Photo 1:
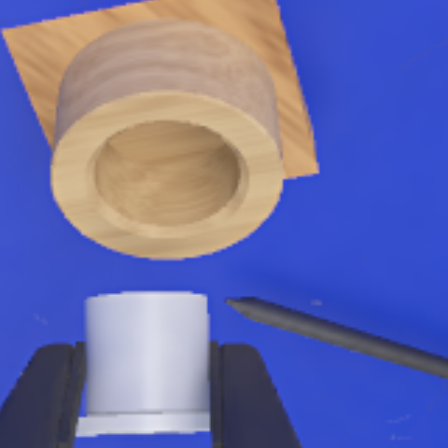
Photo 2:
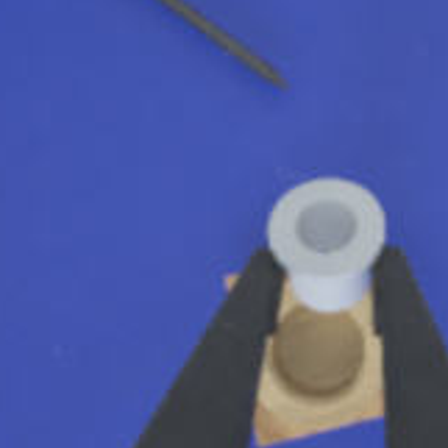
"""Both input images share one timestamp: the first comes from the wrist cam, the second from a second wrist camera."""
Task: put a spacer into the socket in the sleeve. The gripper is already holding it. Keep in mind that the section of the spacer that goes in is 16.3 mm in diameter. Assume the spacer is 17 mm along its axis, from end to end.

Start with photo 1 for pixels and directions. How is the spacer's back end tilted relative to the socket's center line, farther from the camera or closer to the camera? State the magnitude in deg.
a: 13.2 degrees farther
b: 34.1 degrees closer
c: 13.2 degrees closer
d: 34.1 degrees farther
d
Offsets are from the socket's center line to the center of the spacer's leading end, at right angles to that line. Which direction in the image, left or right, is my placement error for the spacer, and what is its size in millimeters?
Left, 2.6 mm
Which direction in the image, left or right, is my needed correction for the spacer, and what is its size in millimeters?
Right, 2.6 mm
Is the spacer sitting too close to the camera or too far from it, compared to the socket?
Too far
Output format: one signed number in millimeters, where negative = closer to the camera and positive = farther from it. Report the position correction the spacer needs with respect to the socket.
-15.2
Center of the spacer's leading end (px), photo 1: x=146, y=299
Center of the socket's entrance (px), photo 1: x=167, y=181
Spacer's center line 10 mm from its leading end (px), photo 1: x=147, y=375
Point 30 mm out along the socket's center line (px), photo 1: x=166, y=368
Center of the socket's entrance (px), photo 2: x=317, y=349
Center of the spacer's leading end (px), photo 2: x=331, y=274
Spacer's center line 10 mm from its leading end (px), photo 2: x=328, y=247
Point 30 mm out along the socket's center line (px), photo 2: x=307, y=371
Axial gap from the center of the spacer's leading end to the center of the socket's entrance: 6.9 mm
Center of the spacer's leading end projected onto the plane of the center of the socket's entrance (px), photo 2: x=332, y=273
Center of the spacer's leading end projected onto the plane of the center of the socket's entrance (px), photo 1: x=147, y=260
